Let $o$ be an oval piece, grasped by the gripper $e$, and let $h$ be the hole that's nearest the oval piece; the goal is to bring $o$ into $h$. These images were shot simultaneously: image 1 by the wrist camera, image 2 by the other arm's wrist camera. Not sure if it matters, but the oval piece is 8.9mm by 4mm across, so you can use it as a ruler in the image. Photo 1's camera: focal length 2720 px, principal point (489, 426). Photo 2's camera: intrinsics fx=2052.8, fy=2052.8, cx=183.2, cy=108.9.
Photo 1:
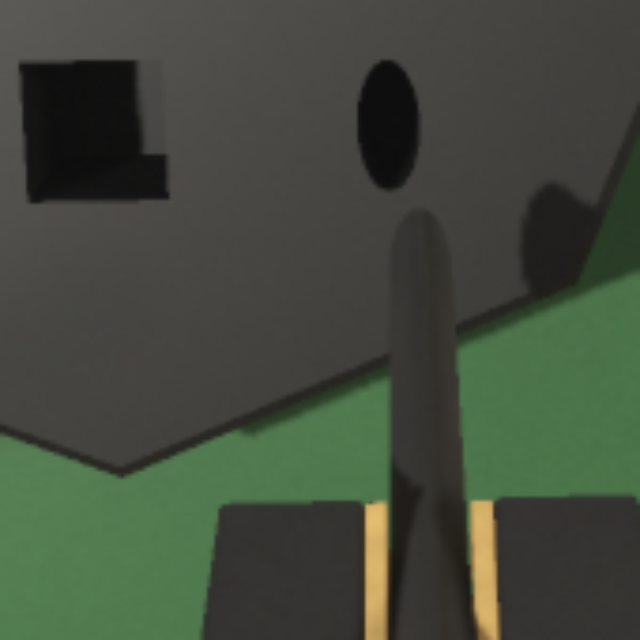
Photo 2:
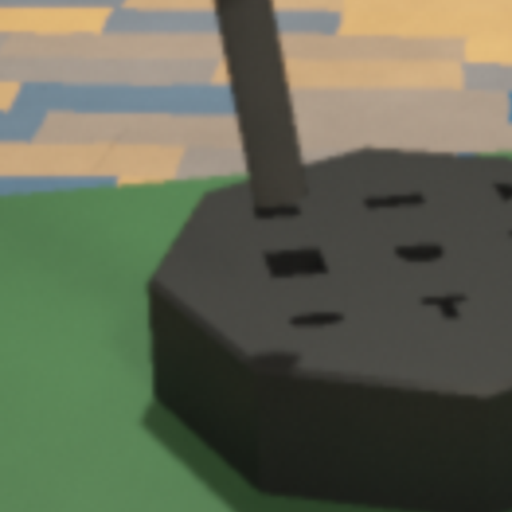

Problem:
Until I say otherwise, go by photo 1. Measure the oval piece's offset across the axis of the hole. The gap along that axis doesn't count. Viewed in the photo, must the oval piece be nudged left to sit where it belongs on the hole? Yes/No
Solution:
Yes

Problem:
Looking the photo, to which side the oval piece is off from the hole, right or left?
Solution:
Right

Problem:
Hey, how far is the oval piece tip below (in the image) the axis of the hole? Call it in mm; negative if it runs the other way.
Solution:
+5.5

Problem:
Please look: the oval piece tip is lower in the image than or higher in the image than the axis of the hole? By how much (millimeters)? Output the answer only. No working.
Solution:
lower, 5.5 mm

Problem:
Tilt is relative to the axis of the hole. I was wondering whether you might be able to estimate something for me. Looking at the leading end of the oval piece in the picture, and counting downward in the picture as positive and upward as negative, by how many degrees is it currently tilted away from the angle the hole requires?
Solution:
-8°

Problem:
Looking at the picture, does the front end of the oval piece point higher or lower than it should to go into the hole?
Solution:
higher

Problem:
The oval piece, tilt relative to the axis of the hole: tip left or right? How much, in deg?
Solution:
0°

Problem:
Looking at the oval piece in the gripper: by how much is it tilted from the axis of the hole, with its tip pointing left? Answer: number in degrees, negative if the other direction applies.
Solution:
0
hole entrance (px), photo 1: (388, 125)
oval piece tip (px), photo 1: (420, 274)
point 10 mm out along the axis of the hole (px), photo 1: (387, 151)
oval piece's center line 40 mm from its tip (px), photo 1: (429, 568)
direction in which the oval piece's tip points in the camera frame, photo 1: [-0.03, -0.41, 0.91]
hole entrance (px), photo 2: (316, 319)
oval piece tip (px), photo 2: (281, 199)
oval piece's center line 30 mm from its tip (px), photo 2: (247, 24)
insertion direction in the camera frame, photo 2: [0.04, 0.92, 0.39]
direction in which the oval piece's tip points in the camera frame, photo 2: [0.19, 0.90, 0.40]
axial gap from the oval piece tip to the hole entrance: 23.1 mm
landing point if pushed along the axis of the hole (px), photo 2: (285, 328)
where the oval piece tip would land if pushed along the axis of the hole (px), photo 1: (419, 202)
